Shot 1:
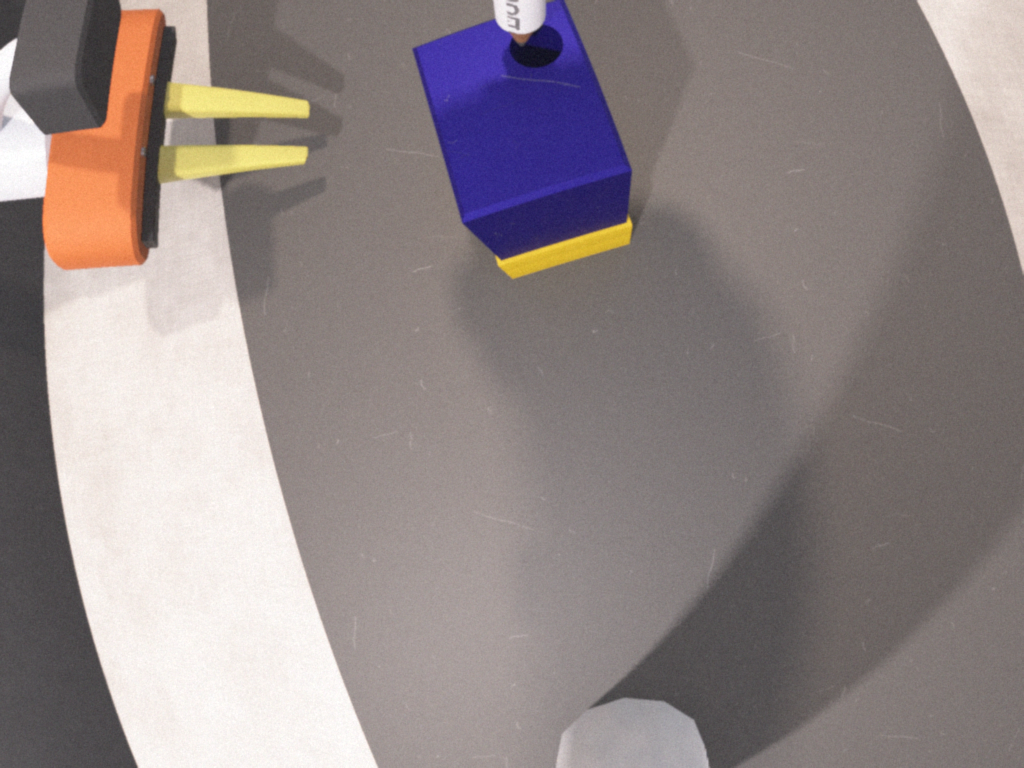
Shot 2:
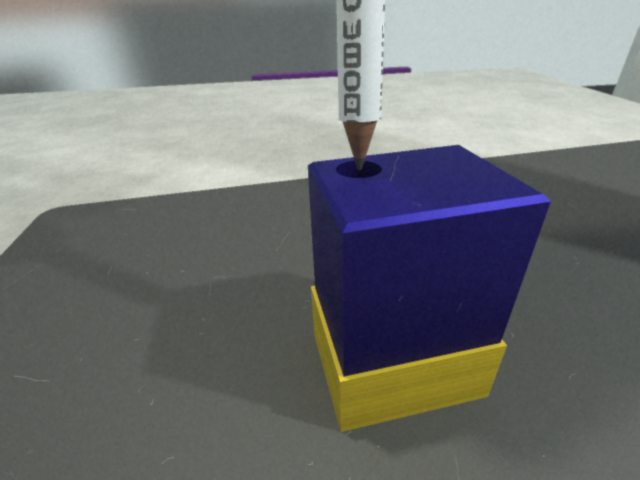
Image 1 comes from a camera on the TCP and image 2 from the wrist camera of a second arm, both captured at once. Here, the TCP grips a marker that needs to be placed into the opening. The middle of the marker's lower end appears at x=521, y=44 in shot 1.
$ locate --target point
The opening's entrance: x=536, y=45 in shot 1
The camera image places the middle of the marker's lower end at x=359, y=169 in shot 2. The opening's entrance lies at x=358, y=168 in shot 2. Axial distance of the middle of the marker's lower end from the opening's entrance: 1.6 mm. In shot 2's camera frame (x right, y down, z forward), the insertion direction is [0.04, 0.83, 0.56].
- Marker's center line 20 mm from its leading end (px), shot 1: x=520, y=7
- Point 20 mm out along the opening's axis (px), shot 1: x=526, y=9
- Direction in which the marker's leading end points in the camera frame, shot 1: [0.05, -0.02, 1.00]
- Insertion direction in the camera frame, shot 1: [0.18, -0.03, 0.98]
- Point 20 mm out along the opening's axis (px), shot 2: x=359, y=111
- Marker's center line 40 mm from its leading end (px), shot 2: x=360, y=36
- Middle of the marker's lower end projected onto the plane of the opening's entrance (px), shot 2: x=359, y=173
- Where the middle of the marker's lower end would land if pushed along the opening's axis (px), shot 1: x=522, y=46
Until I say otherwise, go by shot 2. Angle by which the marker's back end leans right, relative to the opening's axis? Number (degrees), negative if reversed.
-1
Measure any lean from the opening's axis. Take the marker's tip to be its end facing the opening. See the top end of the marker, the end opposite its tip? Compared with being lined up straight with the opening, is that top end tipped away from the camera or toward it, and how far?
Away from the camera, 7 degrees.
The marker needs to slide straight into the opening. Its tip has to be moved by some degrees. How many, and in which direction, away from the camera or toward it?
7 degrees, away from the camera.
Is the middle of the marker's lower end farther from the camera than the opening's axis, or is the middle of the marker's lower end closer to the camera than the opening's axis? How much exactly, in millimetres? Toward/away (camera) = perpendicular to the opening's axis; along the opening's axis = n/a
Closer, 4.2 mm
